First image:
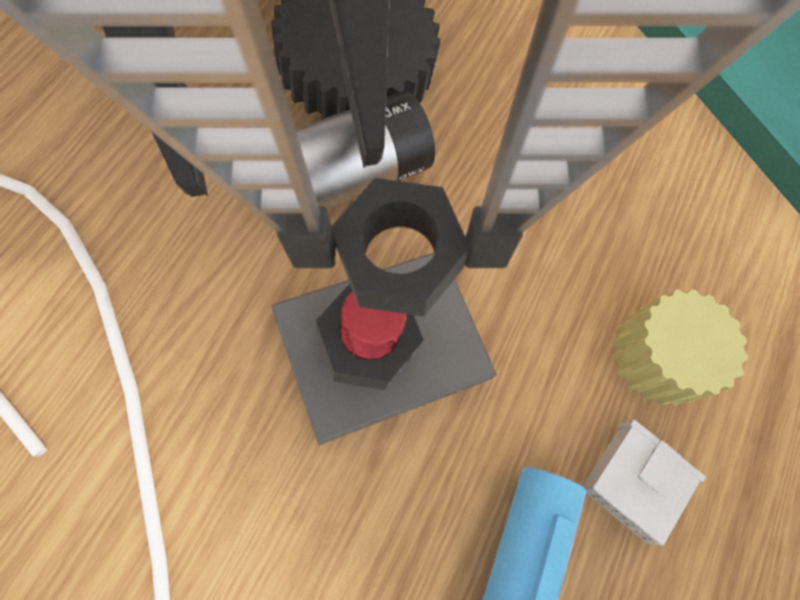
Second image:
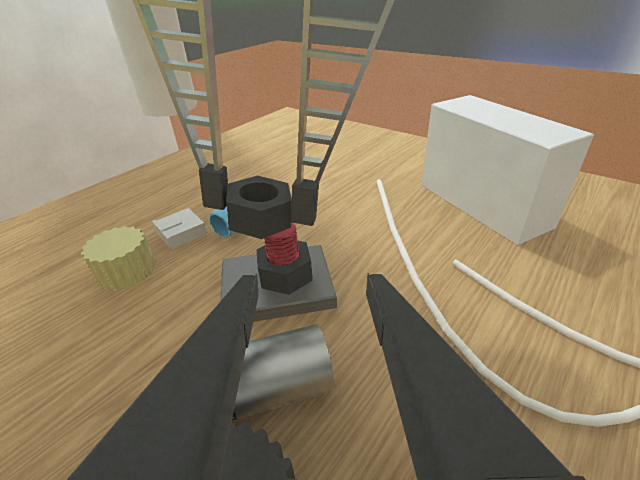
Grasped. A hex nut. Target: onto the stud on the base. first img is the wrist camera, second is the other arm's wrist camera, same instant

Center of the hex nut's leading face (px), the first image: (400, 259)
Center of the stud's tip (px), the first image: (374, 312)
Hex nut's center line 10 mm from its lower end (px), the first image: (400, 243)
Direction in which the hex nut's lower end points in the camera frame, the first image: [0.00, 0.29, 0.96]
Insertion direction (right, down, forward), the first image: [-0.12, 0.32, 0.94]
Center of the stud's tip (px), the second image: (279, 228)
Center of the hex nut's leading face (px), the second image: (259, 219)
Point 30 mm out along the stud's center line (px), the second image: (271, 169)
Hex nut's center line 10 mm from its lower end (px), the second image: (259, 199)
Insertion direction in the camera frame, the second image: [0.05, 0.80, 0.60]
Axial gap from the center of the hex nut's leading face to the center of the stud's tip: 10.9 mm
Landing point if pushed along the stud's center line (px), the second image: (263, 239)
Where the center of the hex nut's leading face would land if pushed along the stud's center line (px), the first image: (394, 276)
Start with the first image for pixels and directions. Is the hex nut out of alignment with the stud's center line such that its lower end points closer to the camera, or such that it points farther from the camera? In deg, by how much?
4 deg farther
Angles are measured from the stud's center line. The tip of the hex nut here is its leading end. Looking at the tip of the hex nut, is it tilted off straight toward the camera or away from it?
Away
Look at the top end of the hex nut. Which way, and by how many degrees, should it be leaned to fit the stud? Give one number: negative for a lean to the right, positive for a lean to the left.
-6°
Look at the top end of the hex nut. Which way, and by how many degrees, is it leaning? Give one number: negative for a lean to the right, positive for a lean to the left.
+6°
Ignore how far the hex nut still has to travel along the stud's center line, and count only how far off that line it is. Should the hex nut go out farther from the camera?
No
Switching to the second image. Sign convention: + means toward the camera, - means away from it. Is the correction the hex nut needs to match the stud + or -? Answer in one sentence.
The correction is -.
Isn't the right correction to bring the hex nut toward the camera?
No
